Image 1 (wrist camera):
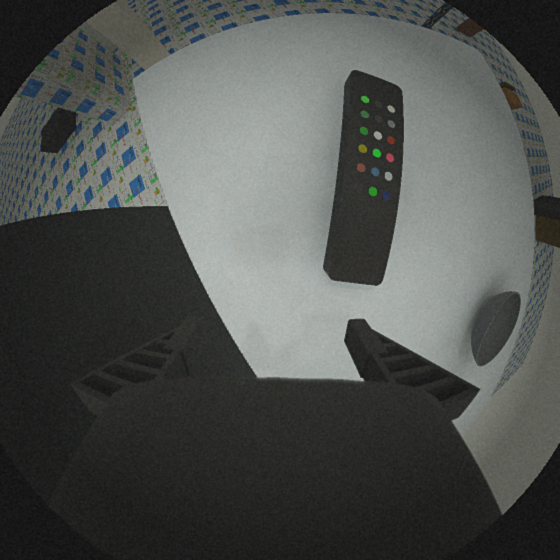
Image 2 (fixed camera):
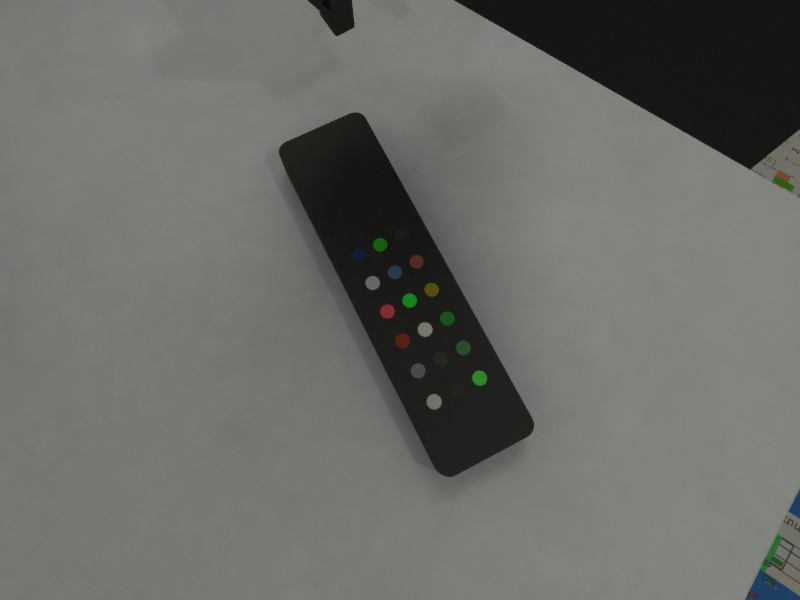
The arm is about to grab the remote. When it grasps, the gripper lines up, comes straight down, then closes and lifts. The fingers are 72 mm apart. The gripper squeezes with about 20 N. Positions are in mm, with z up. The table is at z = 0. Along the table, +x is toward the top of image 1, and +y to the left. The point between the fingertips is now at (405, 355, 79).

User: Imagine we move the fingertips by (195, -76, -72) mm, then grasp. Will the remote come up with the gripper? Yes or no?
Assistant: No

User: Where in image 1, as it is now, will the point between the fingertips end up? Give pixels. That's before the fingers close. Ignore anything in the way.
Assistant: (361, 76)
